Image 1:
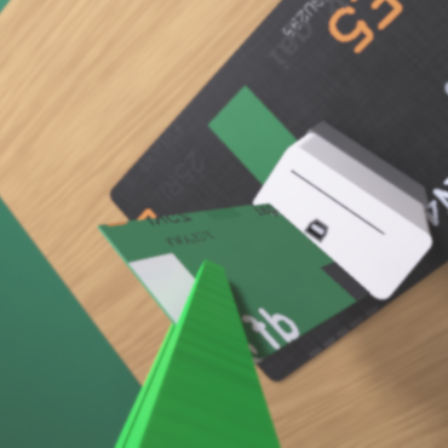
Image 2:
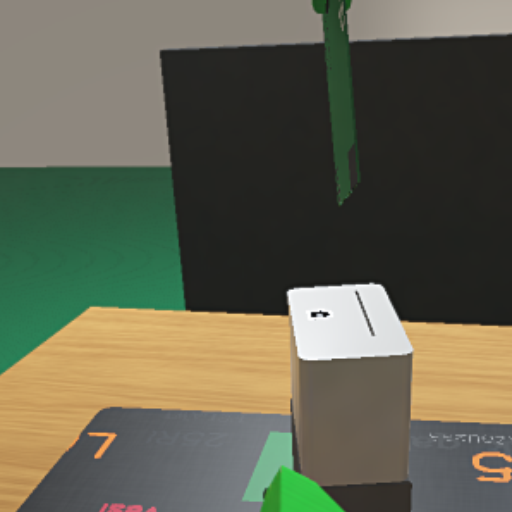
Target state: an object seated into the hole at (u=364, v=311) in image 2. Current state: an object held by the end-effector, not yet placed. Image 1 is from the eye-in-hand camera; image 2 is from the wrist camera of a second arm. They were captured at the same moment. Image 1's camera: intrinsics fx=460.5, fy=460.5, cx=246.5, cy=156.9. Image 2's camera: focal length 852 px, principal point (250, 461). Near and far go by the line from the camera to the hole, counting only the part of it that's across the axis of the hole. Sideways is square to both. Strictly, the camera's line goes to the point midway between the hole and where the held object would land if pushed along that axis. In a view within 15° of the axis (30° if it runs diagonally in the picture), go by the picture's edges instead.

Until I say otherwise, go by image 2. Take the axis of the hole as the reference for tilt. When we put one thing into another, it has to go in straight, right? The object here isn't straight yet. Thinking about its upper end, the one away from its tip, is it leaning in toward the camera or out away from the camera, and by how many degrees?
Out away from the camera, 20 degrees.
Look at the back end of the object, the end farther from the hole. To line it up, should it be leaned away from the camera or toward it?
Toward it
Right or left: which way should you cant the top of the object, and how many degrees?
Right, 5 degrees
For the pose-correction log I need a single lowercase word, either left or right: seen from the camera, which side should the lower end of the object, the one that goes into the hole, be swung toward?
left
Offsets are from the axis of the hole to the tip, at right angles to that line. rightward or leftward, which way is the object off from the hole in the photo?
leftward
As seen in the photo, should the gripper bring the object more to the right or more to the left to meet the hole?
It should bring it more to the right.
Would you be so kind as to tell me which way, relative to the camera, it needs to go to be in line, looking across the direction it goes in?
Away from the camera
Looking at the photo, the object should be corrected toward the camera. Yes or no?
No
